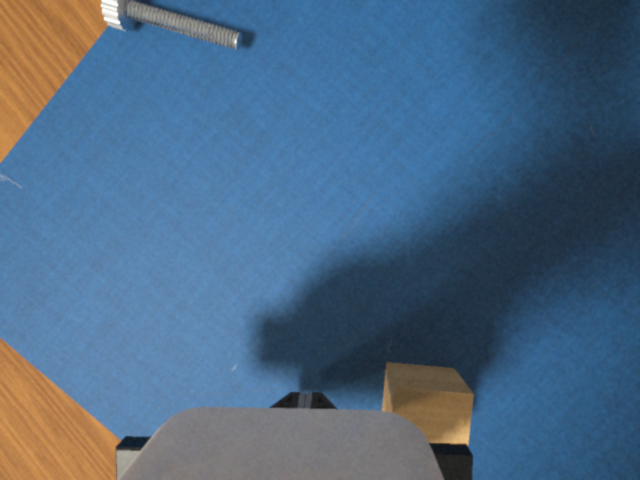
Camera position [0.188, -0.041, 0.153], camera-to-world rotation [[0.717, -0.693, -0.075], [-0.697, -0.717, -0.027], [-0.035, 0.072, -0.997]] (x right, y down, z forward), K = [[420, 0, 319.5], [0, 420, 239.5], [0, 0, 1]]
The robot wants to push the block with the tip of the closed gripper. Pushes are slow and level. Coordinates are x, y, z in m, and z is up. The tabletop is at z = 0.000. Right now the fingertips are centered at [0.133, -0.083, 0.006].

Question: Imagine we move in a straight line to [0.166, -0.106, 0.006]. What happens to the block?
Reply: It slides, and turns clockwise by about 25° (seen from above).

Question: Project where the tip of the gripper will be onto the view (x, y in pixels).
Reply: [417, 381]

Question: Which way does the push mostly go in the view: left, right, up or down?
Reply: right

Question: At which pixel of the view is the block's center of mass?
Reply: [423, 407]

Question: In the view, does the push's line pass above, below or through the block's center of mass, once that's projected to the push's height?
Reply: Above it

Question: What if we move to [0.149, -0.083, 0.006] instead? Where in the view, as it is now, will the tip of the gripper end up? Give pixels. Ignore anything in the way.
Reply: [337, 368]

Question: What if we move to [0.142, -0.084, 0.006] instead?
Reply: [325, 382]

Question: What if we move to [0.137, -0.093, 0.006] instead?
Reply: [334, 408]
